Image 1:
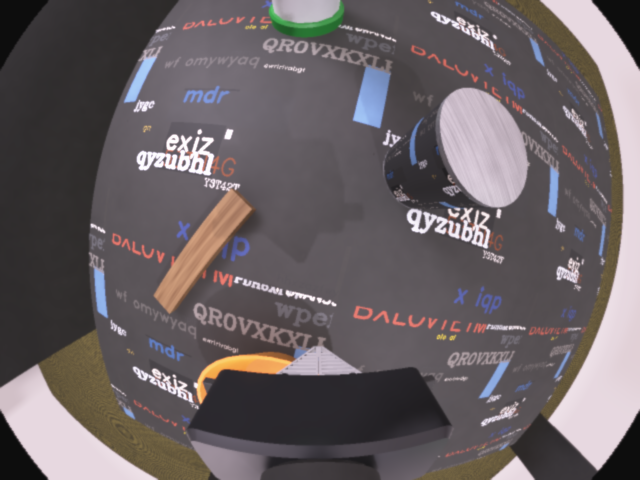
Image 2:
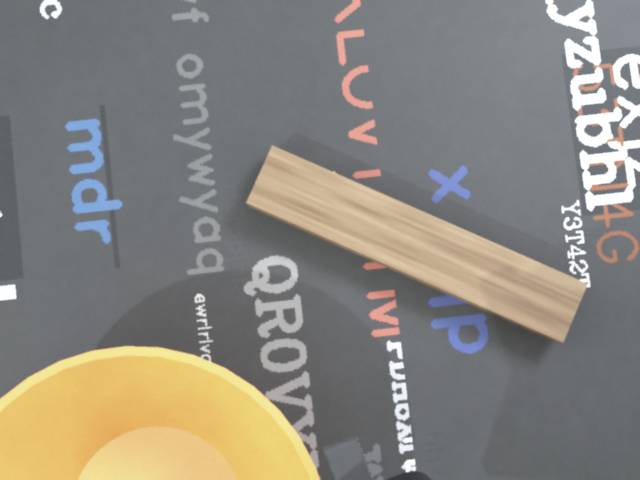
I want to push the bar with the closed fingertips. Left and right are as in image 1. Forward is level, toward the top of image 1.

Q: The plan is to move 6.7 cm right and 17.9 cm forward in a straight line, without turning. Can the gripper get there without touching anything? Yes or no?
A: No
